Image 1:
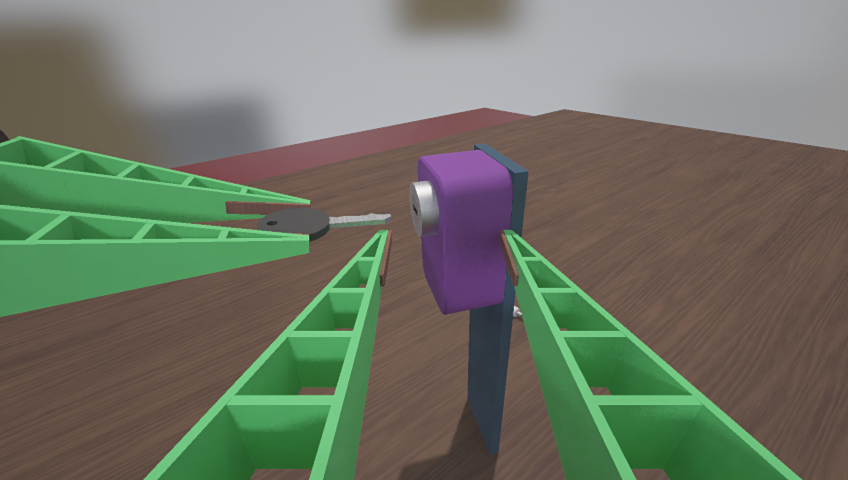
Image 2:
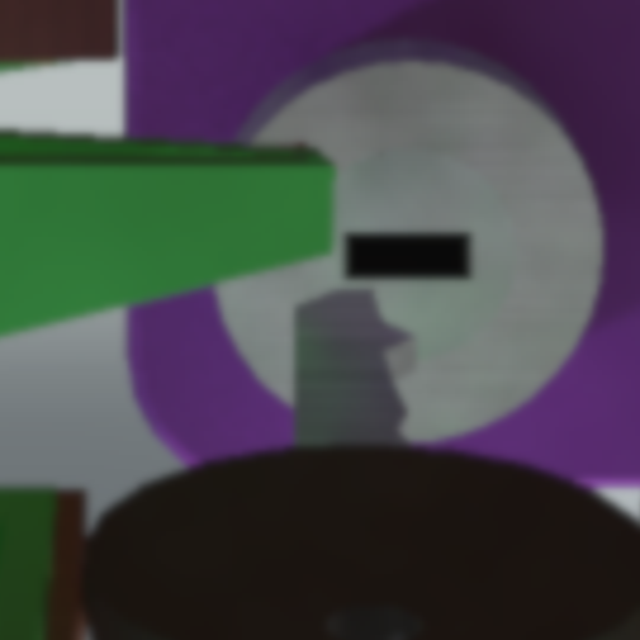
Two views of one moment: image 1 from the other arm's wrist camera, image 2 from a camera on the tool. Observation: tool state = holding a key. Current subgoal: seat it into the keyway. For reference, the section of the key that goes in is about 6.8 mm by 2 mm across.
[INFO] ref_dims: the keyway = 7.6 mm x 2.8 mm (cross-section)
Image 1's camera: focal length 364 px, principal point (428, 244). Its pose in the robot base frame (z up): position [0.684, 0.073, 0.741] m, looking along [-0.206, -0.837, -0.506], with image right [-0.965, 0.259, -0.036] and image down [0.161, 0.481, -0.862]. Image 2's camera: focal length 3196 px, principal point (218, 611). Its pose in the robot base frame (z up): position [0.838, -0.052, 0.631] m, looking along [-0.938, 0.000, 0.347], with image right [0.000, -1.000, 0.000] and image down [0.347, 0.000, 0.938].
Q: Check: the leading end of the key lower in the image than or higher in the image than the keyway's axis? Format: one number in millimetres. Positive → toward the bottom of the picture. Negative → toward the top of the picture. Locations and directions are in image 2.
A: 0.1
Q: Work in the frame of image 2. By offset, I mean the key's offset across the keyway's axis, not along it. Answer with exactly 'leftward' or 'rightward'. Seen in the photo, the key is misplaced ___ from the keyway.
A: leftward
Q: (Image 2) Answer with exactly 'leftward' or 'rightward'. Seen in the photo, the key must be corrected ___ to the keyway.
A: rightward
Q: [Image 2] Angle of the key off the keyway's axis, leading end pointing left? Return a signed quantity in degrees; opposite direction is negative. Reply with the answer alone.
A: -1
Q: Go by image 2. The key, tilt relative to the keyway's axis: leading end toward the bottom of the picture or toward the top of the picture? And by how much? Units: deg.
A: 5 deg up
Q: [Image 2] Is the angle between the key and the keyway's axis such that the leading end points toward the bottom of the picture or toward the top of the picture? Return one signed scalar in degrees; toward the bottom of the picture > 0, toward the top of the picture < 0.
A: -5
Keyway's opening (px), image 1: (415, 210)
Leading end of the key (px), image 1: (390, 217)
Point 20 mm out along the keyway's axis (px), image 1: (367, 217)
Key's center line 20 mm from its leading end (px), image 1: (340, 221)
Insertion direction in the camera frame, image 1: [0.97, -0.16, 0.21]
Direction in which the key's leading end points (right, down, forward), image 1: [0.96, -0.10, 0.26]
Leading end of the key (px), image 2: (354, 306)
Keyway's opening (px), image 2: (407, 256)
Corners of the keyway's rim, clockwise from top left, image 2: (343, 232), (472, 232), (471, 279), (342, 279)
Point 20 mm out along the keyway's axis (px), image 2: (428, 347)
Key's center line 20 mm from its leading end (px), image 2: (362, 442)
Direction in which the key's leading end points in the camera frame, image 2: [0.02, -0.42, 0.91]
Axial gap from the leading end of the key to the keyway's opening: 11.2 mm
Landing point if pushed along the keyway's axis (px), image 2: (347, 257)
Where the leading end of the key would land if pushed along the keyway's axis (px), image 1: (417, 213)
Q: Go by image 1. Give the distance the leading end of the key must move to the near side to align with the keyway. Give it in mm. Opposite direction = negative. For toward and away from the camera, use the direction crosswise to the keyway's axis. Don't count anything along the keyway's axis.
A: -3.2
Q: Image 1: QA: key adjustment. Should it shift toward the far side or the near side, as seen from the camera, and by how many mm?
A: Far side, 3.2 mm
